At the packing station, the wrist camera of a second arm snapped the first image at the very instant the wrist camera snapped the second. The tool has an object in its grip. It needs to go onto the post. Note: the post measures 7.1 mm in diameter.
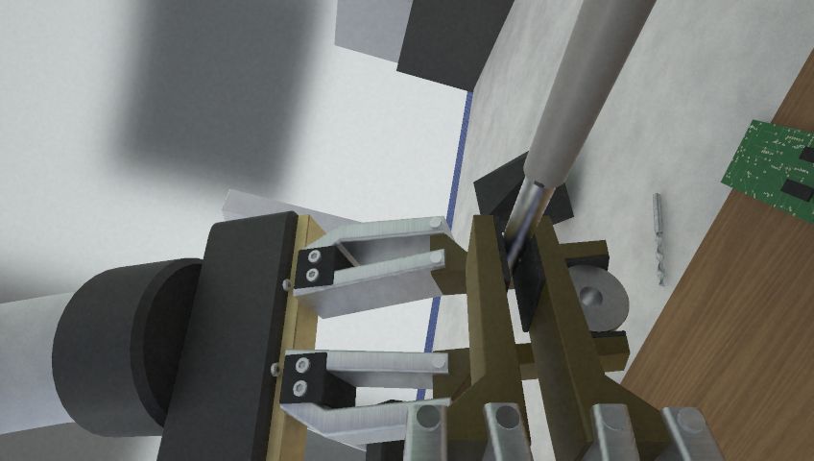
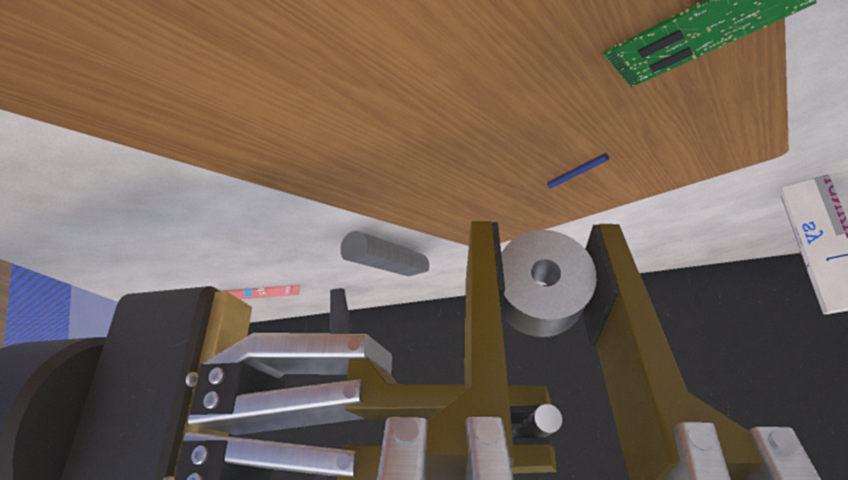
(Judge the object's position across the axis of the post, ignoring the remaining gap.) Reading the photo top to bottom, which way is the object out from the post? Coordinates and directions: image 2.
Toward the top
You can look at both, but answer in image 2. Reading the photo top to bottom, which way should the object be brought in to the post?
Toward the bottom
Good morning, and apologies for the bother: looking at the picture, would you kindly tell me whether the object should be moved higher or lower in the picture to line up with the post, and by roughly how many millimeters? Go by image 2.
Lower, by 33.2 mm
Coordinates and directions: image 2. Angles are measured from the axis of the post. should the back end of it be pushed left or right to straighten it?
right
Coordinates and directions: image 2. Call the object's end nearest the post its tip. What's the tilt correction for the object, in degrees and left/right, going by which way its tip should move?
3.8° left
